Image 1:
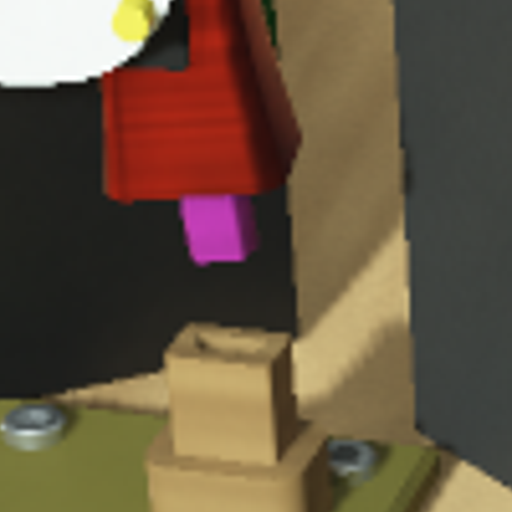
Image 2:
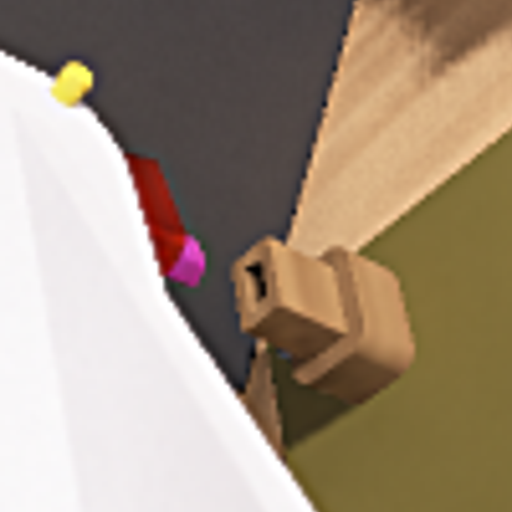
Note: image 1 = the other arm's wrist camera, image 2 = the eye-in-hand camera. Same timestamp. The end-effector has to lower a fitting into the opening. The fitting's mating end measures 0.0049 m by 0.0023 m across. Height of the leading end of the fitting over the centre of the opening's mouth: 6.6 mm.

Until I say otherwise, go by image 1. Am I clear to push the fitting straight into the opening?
No. Tilt the fitting's back end 5° to the right, pivoting on its tip. Twist it 10° clockwise, as seen from its back end. Then slide it straight in.
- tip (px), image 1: (222, 254)
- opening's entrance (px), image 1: (228, 345)
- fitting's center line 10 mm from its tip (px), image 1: (196, 117)
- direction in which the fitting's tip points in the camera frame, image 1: [0.10, 0.80, 0.59]
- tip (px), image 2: (193, 260)
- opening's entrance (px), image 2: (255, 284)
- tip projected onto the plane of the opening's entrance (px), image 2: (252, 287)
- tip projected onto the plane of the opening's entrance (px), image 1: (229, 341)
